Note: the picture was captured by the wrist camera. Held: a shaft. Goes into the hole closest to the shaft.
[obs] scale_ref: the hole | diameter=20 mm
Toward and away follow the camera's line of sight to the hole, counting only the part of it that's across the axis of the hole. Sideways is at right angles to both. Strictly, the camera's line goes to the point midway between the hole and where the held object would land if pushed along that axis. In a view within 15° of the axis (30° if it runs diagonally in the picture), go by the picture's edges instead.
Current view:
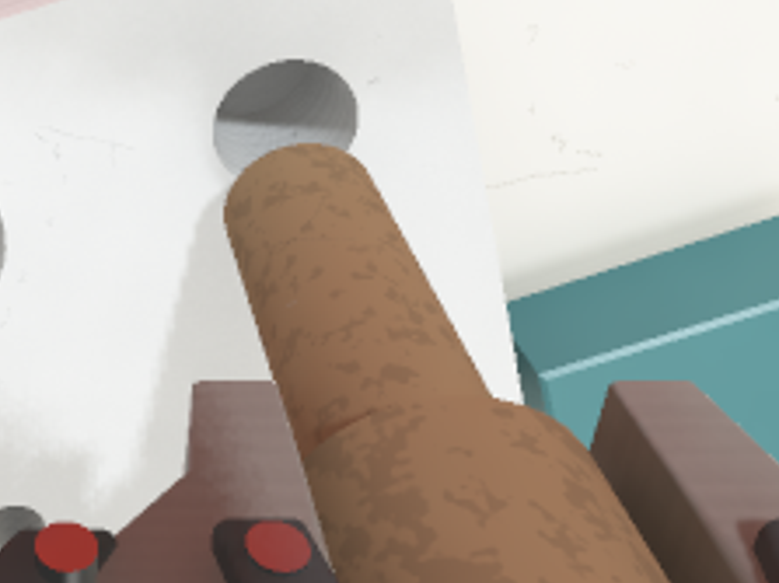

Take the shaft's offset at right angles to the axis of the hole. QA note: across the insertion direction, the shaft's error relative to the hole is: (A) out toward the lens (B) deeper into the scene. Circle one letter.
B

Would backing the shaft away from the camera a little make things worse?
Yes

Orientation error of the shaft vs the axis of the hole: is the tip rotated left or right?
Right

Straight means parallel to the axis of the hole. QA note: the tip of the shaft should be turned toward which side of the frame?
Left

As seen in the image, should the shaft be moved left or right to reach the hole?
Right
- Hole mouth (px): [285, 126]
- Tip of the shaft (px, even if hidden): [296, 201]
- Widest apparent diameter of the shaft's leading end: 124 px
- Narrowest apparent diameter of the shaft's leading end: 100 px
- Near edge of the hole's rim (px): [255, 69]
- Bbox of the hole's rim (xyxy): [212, 59, 358, 189]
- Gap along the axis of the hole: 9.0 mm
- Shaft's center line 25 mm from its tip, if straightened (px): [355, 318]
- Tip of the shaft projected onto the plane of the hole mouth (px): [279, 167]
